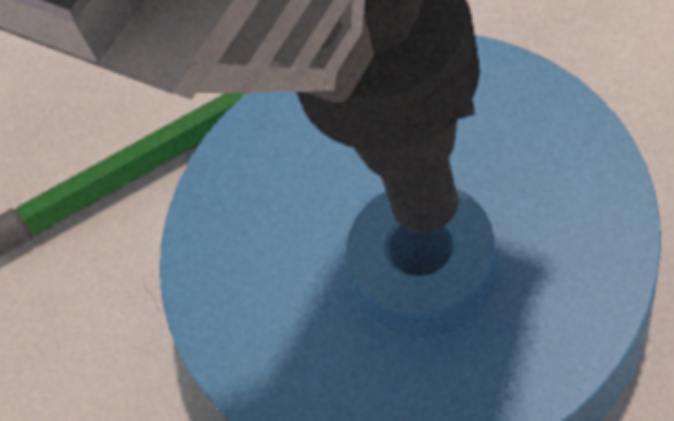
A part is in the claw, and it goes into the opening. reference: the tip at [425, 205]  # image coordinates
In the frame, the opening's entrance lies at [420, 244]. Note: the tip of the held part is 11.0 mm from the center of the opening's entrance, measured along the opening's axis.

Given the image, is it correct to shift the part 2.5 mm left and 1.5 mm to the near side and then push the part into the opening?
No. Swing the part's rear end 3 degrees to the near side, pivoting on its tip. Then make that move, and push it straight in.

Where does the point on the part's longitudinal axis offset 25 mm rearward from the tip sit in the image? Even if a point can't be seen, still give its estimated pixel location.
[402, 121]

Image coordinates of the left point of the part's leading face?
[394, 213]

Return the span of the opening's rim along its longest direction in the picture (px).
66

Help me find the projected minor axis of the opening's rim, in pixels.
57

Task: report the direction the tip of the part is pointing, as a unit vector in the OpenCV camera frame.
[0.06, 0.51, 0.86]

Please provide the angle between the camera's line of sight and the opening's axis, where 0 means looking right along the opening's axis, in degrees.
28

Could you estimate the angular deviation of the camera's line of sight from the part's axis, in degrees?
32

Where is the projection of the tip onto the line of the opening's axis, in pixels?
[413, 216]

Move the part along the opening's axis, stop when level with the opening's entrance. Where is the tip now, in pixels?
[432, 234]
